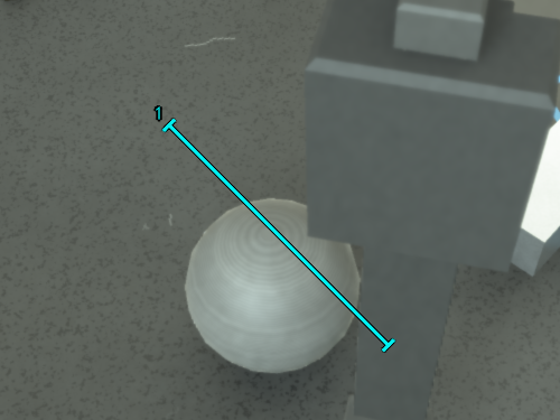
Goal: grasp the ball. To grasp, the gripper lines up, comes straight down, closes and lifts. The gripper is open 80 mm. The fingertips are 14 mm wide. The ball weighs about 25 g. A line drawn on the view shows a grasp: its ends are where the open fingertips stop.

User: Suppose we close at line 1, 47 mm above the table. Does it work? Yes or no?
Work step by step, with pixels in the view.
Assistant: Open fingertips: (169, 125) and (388, 345)
Way in: clear.
Between the pads: nothing. They close 4 mm short of it.
Answer: No
